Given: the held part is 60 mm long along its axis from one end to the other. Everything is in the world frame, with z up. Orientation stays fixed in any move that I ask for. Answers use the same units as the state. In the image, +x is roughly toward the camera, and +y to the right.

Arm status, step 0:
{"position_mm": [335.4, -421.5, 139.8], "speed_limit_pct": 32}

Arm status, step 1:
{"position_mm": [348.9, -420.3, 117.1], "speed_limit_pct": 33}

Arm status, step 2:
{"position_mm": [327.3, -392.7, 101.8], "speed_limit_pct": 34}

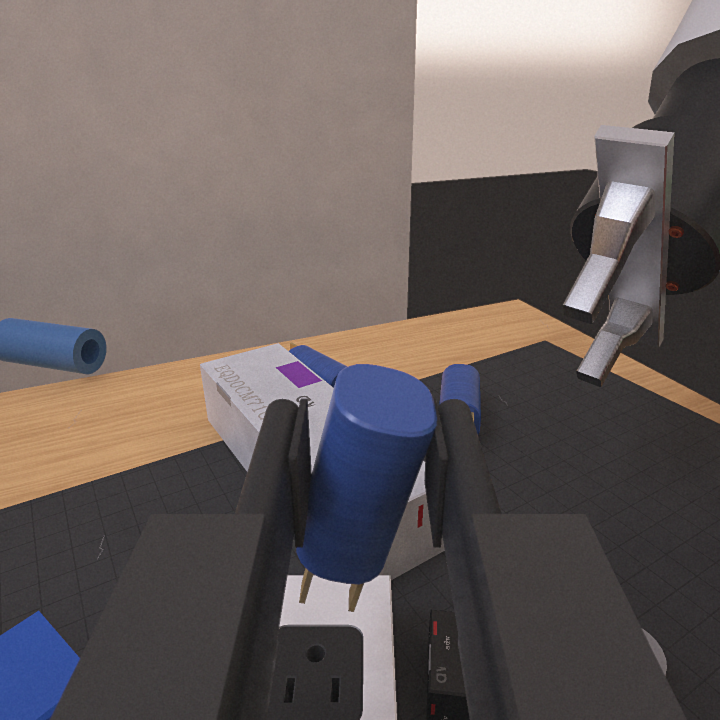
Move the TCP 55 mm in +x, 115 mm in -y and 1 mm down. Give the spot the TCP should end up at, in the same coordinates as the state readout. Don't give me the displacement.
[382.3, -507.7, 100.8]

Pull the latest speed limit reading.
34%

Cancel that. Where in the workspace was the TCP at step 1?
[348.9, -420.3, 117.1]
